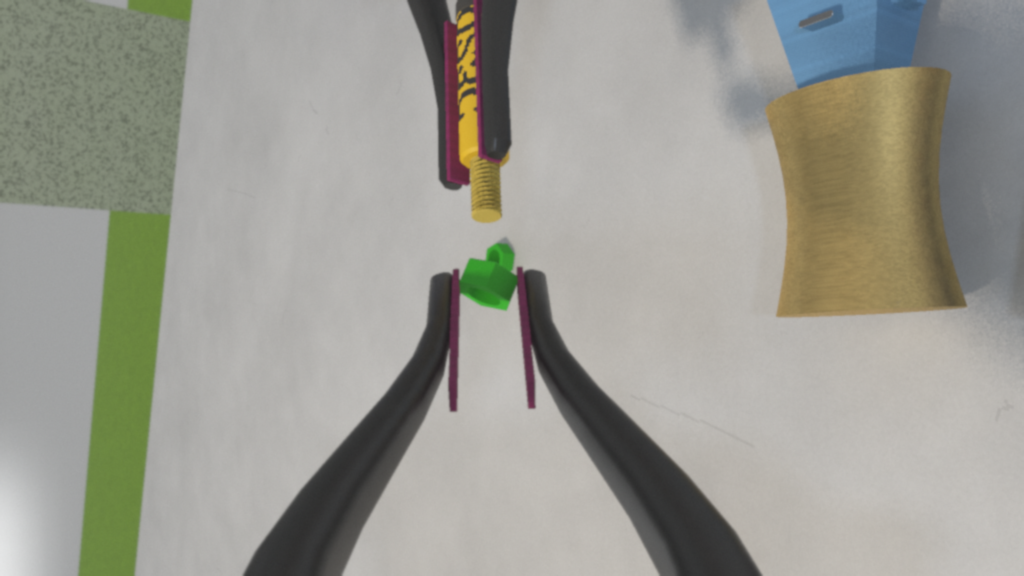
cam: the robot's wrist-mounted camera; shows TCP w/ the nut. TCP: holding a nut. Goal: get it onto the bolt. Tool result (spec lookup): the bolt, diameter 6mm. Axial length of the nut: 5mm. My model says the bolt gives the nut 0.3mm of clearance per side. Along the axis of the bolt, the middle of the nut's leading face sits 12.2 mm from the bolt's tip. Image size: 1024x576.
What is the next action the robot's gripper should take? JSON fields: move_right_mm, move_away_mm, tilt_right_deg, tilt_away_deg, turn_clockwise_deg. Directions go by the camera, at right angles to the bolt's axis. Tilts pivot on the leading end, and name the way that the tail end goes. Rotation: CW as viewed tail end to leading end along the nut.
{"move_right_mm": -0.9, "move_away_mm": 2.4, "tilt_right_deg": 23, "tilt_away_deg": 0, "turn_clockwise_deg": 0}
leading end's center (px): (493, 272)
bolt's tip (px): (486, 217)
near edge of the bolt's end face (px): (486, 210)
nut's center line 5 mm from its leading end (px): (483, 296)
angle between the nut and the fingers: 46°
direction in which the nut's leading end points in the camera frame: [0.35, -0.87, 0.34]
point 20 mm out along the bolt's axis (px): (490, 317)
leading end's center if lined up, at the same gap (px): (488, 276)
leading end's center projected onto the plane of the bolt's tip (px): (491, 211)
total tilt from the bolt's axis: 23°
